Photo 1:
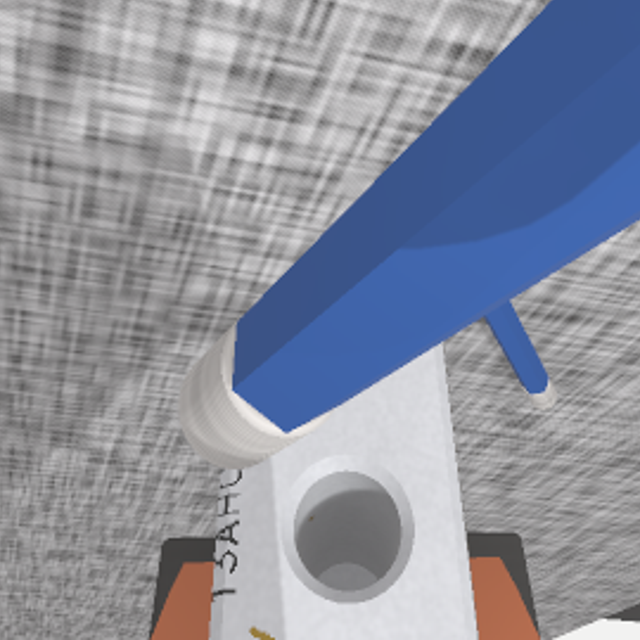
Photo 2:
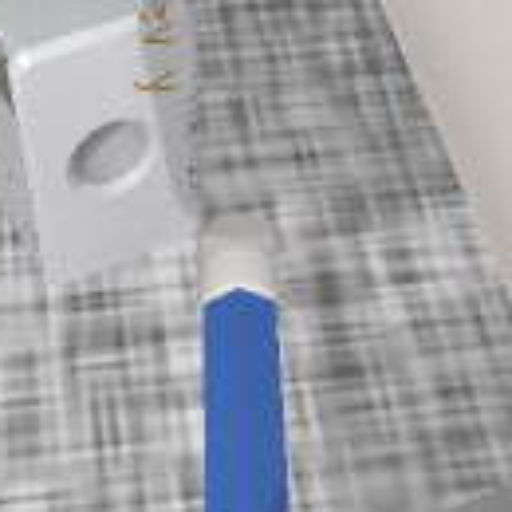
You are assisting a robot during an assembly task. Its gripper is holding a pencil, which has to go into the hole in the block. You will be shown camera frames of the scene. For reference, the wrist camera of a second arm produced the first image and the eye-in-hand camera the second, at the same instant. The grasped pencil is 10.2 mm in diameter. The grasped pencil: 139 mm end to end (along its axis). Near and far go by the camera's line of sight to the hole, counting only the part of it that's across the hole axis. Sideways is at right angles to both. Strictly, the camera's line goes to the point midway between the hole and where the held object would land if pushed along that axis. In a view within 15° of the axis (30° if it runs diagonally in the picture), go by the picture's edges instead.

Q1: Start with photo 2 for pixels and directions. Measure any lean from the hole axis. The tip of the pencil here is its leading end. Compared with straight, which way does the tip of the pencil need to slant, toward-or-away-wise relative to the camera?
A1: Toward the camera

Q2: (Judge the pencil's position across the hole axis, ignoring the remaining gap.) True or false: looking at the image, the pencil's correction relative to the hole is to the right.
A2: False

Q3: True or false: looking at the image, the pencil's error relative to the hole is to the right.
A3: True

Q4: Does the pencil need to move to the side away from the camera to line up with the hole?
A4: No

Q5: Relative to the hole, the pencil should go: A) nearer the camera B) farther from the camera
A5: A

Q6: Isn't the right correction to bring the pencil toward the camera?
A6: Yes

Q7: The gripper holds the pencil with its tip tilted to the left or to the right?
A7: The tip is tilted to the right.

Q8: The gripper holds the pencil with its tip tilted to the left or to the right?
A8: The tip is tilted to the right.
